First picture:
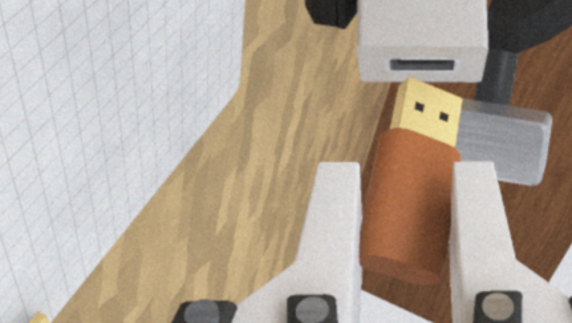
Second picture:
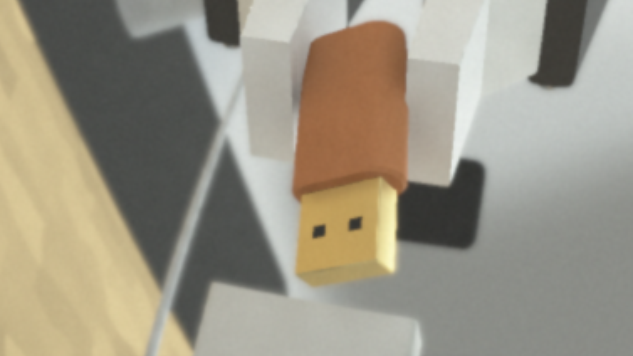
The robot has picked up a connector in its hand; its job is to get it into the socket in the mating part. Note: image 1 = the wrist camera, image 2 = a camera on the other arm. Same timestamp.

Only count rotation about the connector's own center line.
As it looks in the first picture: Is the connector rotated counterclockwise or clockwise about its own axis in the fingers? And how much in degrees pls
Clockwise, 26.0°

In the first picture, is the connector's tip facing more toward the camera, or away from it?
Away

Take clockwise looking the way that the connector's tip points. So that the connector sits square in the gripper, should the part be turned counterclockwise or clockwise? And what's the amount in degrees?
Counterclockwise, 26.0°

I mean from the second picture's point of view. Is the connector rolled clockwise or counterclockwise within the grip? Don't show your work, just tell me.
Counterclockwise
